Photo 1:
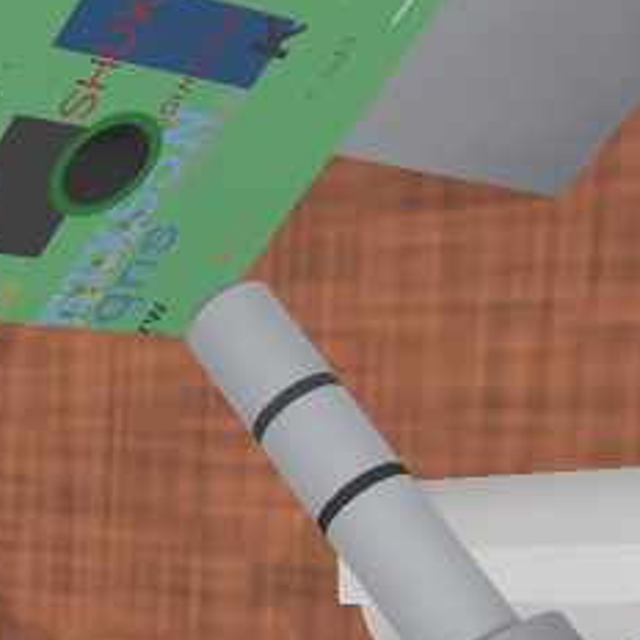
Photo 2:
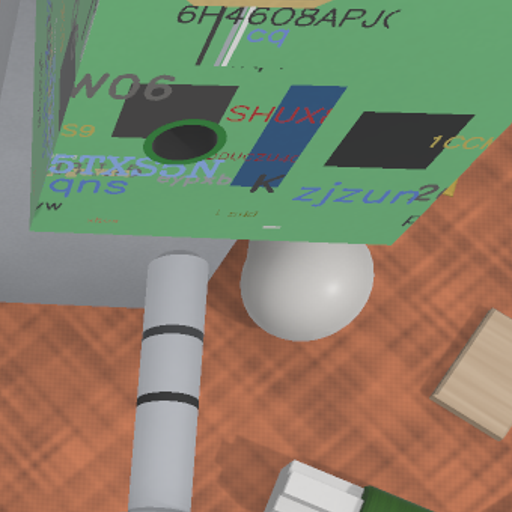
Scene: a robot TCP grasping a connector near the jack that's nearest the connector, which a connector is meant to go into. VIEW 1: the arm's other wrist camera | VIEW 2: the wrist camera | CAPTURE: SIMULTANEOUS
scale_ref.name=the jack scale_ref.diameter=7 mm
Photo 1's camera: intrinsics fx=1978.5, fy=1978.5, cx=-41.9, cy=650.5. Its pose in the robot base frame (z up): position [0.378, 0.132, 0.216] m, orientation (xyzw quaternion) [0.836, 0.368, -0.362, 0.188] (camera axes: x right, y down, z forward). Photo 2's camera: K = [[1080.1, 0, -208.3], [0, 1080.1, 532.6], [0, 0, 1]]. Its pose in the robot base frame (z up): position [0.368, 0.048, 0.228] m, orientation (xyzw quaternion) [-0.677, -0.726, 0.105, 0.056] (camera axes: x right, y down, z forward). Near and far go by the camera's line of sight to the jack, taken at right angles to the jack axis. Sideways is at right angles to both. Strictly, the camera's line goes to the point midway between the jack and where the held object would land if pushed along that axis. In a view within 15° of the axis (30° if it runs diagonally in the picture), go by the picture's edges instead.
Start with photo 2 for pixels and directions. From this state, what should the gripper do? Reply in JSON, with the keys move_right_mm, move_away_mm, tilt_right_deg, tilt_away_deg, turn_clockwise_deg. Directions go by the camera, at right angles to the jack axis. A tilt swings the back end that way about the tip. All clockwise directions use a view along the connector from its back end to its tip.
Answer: {"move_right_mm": 0.7, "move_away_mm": -0.9, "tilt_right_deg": 4, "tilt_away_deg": -2, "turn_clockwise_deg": 0}
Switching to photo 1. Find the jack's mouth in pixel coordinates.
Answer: (106, 165)
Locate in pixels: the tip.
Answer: (219, 305)
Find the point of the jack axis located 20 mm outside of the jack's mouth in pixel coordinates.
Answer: (264, 365)
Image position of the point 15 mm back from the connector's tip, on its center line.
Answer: (347, 478)
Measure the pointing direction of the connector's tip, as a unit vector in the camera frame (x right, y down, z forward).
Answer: [-0.48, -0.79, 0.39]
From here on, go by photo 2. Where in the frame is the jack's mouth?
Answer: (184, 142)
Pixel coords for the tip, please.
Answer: (178, 258)
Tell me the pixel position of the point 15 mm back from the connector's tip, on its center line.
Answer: (168, 387)
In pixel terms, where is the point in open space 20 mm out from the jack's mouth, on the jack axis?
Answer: (185, 306)
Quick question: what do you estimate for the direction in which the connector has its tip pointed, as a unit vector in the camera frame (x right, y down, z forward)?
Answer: [0.13, -0.98, 0.16]
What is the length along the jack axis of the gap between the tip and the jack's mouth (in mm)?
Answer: 13.8
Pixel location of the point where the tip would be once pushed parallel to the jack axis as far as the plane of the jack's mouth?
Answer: (178, 147)
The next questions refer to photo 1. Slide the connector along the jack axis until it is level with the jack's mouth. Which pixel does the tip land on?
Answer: (113, 171)
